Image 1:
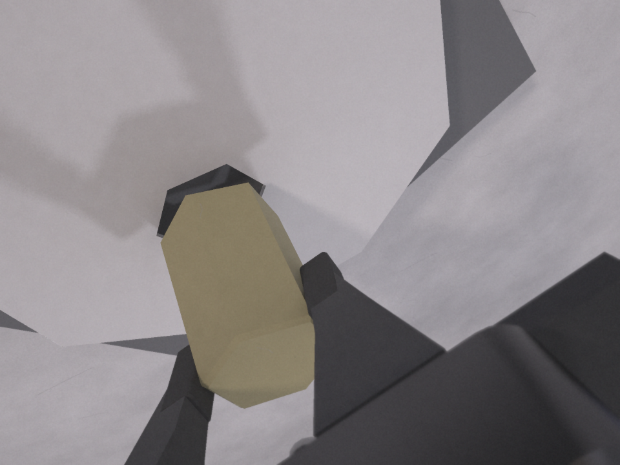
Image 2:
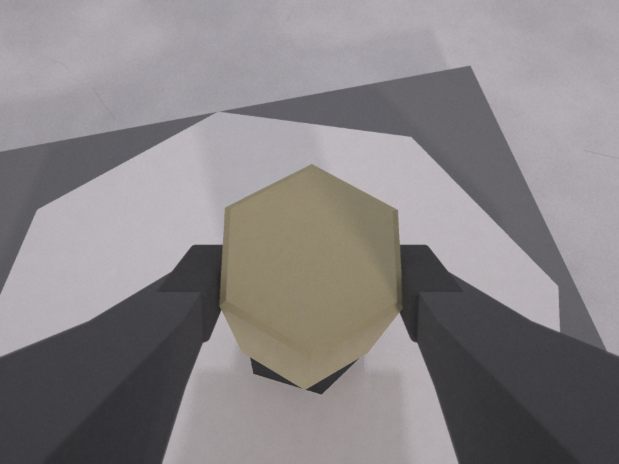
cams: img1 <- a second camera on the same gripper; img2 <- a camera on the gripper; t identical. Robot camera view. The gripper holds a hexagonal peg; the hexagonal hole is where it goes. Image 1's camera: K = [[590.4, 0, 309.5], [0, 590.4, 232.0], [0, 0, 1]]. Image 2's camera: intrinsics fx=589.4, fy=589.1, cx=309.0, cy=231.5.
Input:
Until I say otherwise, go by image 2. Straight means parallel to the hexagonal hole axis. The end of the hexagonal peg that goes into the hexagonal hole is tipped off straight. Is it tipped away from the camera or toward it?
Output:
away
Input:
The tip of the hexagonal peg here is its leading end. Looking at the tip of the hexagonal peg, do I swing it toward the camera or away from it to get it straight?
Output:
Toward
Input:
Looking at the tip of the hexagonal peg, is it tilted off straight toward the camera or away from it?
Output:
Away
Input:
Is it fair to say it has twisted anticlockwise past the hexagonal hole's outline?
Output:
No
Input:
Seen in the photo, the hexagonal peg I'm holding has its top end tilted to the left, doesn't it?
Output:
No
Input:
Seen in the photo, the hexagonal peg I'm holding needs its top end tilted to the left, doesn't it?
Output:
Yes
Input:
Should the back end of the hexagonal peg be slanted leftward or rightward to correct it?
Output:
It should be slanted leftward.
